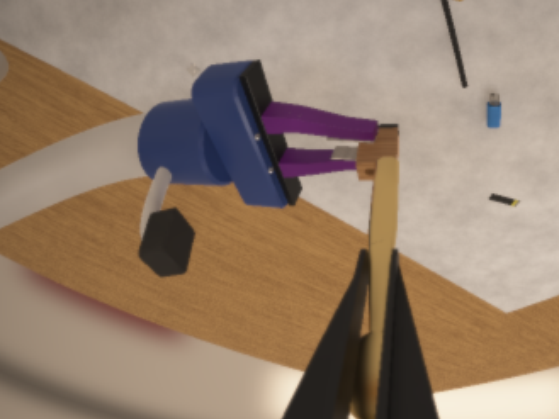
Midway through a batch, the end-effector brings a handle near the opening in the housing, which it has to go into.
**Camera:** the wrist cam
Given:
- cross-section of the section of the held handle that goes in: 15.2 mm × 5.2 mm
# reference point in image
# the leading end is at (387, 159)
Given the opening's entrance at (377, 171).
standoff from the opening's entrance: 0.3 mm
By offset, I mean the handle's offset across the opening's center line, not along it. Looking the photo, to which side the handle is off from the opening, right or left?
Right
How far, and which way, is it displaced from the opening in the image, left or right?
5.9 mm right
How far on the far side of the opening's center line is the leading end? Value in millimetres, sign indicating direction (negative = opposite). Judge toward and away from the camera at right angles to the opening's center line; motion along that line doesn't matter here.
-12.3
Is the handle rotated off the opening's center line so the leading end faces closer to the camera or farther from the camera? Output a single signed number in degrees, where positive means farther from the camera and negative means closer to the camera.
5.4
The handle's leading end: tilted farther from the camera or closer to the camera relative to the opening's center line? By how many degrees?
farther, 5.4°
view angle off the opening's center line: 45.0°
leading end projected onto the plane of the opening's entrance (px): (387, 158)
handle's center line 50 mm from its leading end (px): (383, 216)
